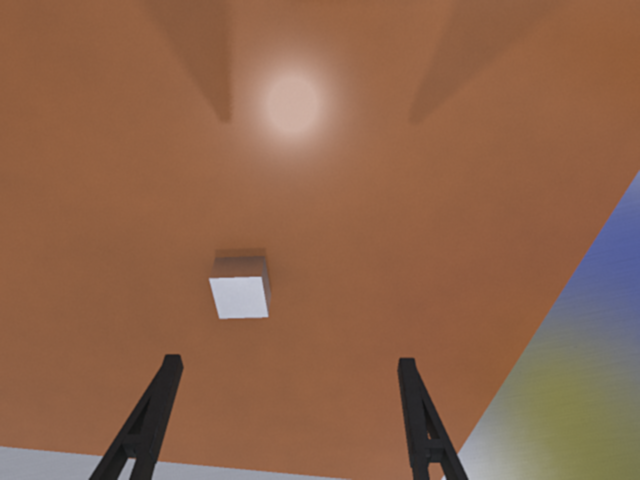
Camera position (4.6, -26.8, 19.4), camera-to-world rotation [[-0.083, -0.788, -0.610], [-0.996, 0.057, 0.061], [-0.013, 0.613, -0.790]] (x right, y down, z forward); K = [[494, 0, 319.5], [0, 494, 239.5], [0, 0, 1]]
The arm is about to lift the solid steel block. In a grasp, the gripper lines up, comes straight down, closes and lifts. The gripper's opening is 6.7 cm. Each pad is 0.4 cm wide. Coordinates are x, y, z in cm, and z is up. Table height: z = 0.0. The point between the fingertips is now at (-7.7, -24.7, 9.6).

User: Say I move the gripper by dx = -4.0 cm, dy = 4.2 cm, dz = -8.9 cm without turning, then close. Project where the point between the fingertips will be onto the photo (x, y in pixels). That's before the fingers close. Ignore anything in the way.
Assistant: (228, 274)

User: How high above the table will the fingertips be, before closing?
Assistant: 0.7 cm

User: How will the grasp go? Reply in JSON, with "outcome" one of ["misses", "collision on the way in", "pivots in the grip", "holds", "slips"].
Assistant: {"outcome": "holds"}
